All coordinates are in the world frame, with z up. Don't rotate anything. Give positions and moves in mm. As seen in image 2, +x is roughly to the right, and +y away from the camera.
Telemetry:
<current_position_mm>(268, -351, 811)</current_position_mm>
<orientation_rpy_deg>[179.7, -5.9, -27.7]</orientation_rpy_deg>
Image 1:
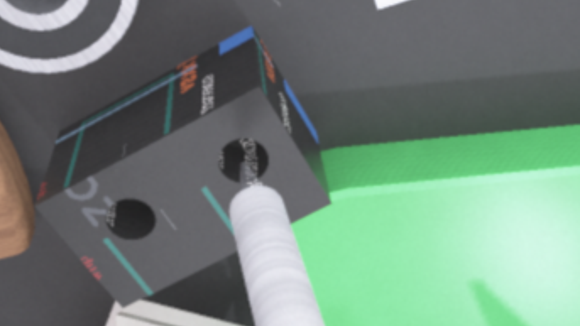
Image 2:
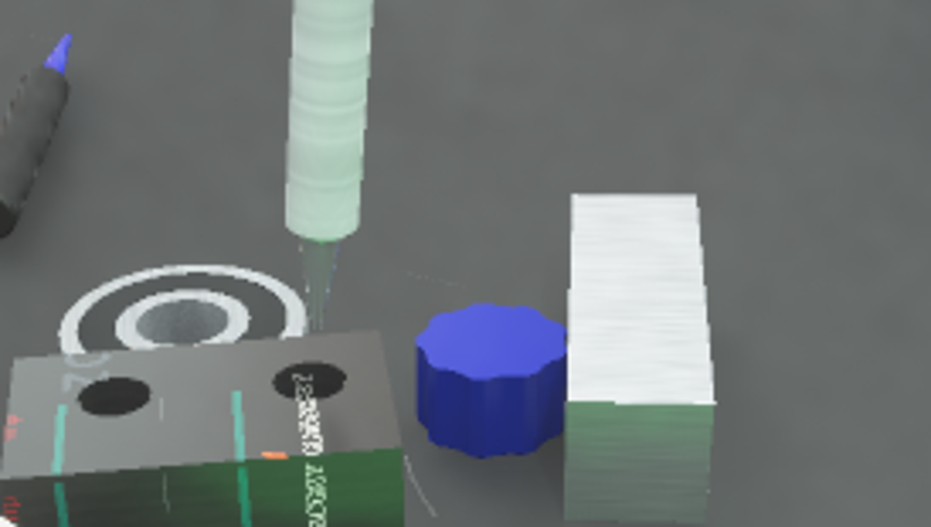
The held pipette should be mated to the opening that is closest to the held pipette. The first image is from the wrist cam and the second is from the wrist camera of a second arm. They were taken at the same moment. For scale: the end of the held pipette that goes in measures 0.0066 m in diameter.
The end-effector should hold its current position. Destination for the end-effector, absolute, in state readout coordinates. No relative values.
(268, -351, 811)

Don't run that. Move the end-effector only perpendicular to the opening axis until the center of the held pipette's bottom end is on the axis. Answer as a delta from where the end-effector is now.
(-1, -3, 0)

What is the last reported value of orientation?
[179.7, -5.9, -27.7]
